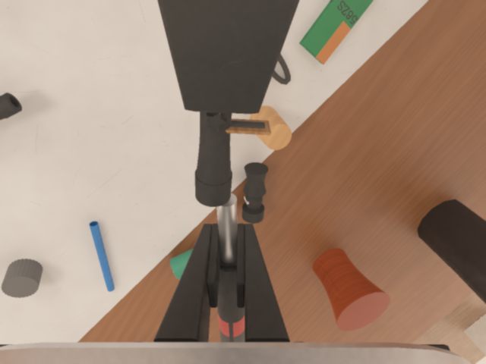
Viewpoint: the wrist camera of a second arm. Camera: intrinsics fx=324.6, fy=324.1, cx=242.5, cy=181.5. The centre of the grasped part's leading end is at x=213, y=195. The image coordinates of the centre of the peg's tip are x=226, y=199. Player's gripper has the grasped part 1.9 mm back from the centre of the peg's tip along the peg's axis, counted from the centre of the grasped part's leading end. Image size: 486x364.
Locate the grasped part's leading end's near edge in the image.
x=213, y=207

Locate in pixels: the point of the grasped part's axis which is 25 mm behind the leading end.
x=215, y=124

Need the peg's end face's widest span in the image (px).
21 px

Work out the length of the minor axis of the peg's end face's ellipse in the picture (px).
14 px

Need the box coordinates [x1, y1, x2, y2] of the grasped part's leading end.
[195, 183, 230, 207]

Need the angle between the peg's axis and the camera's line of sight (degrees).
45°

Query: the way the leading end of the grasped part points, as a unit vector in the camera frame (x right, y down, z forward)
[-0.08, 0.76, 0.65]

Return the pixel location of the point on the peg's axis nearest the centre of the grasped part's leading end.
x=226, y=195

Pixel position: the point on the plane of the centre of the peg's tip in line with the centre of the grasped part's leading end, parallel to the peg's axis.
x=213, y=199

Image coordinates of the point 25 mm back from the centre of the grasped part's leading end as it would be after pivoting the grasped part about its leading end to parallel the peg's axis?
x=207, y=125

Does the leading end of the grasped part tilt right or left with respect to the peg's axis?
left

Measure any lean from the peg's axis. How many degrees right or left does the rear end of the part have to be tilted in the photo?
5° left.

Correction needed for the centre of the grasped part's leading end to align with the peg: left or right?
right
